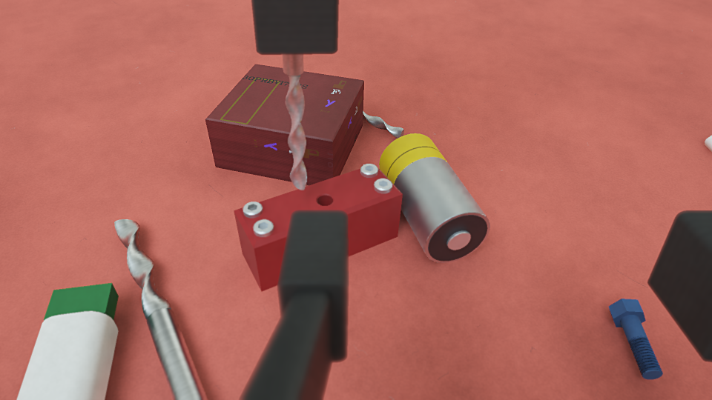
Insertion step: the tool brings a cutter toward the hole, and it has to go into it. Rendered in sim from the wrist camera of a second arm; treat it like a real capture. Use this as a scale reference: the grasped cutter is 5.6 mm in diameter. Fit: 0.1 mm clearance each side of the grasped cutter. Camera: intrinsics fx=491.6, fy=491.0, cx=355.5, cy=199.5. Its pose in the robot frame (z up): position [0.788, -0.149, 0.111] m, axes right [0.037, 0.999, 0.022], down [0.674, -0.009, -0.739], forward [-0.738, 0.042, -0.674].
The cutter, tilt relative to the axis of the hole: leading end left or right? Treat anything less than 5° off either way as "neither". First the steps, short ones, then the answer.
Leading end at (298, 185)
30 mm back along its center line: (295, 108)
If it were straight, that would be at (292, 107)
The difference has a component of 2.3 px right
At about 3.46 px/mm, that's 2.3 / 3.46 = 0.7 mm
Its upper end leans asin(0.7 / 30) = 1° that way, so its leading end points left
Answer: neither
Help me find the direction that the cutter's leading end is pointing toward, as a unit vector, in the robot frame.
[-0.02, -0.02, -1.00]
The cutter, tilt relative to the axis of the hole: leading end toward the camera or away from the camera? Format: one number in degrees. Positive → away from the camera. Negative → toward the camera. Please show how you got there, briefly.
If it were straight, the cutter would be seen about 49° from end-on
It's seen about 48° from end-on
Its upper end leans 49 - 48 = 1° toward the camera, so its leading end points away from the camera
Answer: 1
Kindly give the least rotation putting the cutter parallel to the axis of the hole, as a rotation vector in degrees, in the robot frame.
[1, -1, 0]
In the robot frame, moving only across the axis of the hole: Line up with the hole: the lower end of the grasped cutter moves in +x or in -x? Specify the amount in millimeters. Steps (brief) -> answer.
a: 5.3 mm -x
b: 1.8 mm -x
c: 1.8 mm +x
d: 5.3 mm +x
Move right ≈ 8.8 mm, along [-0.06, 1.00, 0.00]
Move away from the camera ≈ 4.8 mm, along [-1.00, -0.06, 0.00]
x: 8.8 × -0.06 + 4.8 × -1.0 = -5.3 mm
Answer: a
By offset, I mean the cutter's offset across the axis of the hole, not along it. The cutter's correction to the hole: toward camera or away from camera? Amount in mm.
Away from camera, 4.8 mm.
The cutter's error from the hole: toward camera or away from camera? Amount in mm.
Toward camera, 4.8 mm.
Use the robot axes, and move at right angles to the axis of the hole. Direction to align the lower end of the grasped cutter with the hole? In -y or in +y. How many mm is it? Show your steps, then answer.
Move right ≈ 8.8 mm, along [-0.06, 1.00, 0.00]
Move away from the camera ≈ 4.8 mm, along [-1.00, -0.06, 0.00]
y: 8.8 × 1.0 + 4.8 × -0.06 = 8.5 mm
Answer: +y, 8.5 mm
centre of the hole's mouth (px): (325, 199)
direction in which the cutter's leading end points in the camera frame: [-0.05, 0.72, 0.69]
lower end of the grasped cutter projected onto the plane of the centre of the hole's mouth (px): (300, 210)
